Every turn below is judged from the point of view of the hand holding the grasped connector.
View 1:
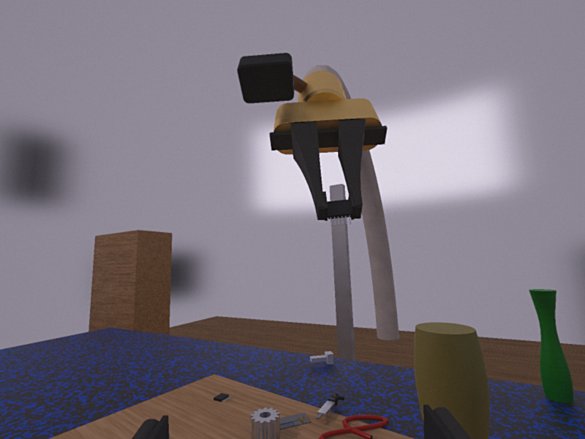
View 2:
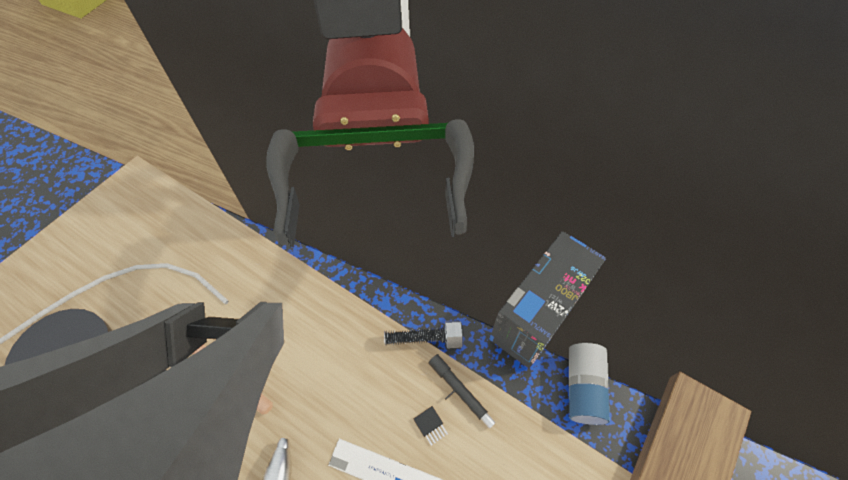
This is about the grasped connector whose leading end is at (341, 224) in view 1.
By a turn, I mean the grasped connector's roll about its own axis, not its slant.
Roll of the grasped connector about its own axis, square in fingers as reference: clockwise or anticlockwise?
Clockwise
